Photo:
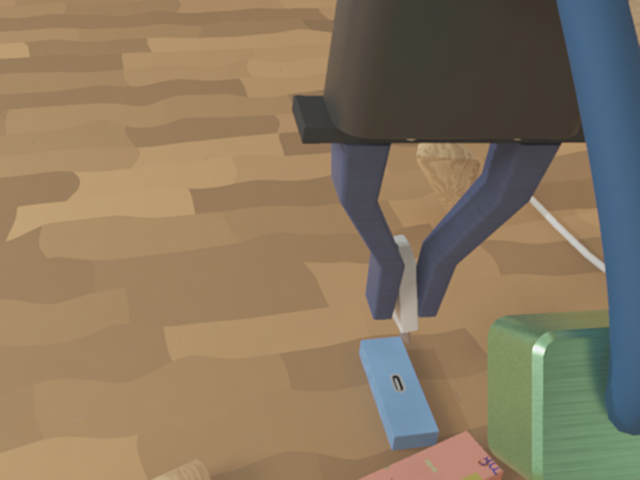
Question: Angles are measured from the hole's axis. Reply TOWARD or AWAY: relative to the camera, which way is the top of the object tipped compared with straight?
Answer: AWAY
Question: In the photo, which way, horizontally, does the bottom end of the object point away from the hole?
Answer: Right
